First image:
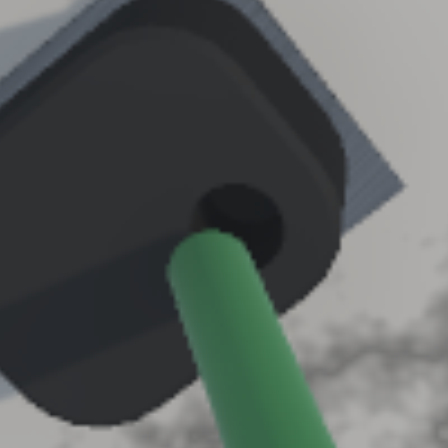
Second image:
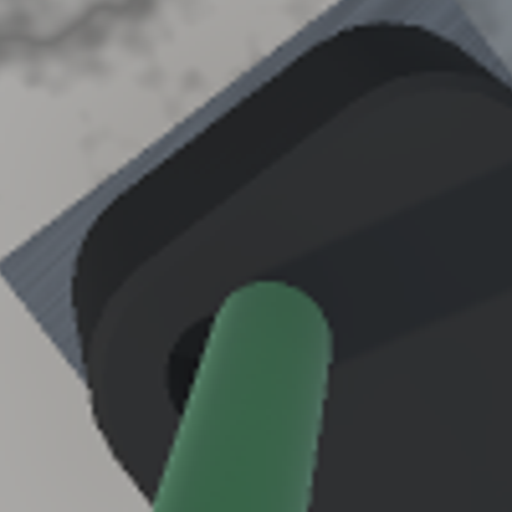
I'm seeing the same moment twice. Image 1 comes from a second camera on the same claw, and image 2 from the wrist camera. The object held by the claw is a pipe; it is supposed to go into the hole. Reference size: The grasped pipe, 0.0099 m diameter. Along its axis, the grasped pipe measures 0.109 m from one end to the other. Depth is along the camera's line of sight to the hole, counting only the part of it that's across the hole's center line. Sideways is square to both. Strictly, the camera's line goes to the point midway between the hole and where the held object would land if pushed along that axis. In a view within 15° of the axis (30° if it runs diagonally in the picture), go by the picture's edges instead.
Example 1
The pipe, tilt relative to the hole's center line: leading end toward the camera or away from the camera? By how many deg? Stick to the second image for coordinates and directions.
7° away
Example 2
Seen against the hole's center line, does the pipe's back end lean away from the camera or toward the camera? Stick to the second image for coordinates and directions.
toward
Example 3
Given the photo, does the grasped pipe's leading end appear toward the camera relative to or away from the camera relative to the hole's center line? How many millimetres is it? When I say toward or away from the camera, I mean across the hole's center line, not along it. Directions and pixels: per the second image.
3 mm toward
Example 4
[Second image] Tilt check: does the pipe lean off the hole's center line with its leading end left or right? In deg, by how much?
12° right
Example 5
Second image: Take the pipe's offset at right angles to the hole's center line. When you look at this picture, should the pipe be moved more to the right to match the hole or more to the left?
left
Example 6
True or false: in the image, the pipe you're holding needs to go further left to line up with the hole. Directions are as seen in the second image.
True
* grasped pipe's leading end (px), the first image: (210, 271)
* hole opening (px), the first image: (236, 229)
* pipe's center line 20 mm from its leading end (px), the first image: (236, 338)
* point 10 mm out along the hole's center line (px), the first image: (229, 258)
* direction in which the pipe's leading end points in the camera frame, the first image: [-0.25, -0.46, 0.85]
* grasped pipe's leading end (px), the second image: (271, 340)
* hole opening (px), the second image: (230, 376)
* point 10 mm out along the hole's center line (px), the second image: (248, 422)
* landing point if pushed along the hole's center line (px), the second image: (266, 328)
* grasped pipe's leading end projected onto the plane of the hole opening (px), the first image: (212, 262)
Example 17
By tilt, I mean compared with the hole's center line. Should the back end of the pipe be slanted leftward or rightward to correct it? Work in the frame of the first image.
It should be slanted leftward.
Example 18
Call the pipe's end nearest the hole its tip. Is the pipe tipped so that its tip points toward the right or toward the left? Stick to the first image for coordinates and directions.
Its tip points toward the left.
